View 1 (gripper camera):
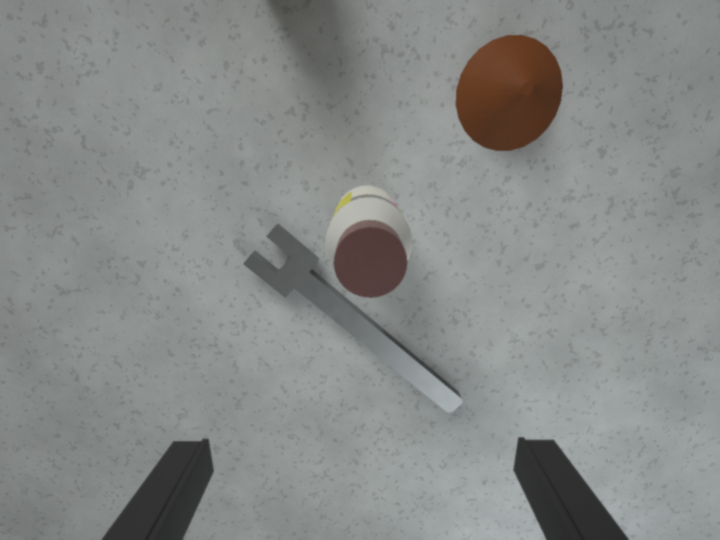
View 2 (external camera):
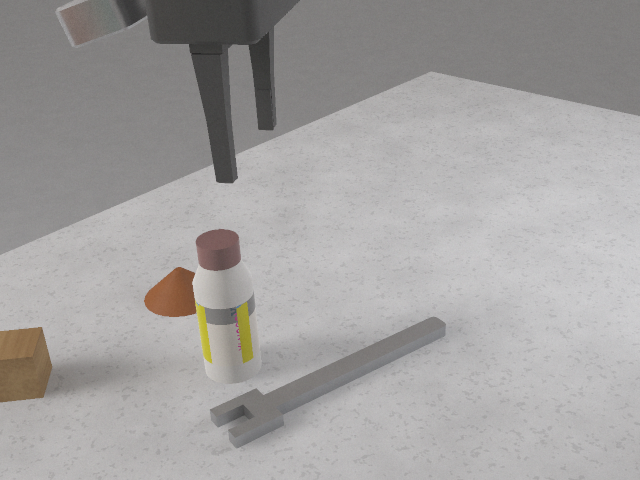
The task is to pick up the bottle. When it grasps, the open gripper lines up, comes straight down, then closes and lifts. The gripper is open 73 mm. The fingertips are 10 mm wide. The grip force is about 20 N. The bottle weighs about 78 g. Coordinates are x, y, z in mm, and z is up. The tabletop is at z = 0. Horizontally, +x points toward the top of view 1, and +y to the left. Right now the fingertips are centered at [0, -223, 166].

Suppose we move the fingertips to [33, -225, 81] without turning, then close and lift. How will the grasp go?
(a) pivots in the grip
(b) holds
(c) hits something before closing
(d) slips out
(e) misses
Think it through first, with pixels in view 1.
Open fingertips: [284, 241] and [453, 240]
Their height above the table: 81 mm
Way in: clear.
The fingers overlap it by 21 mm from their tips.
Width at the pads: 30 mm
Once gripped, the pads press on it about 25° from head-on.
Weight: about 78 g
Center of mass: [367, 232], 4 mm horizontally from the middle of where it's gripped
The pads can hold that.
Answer: b
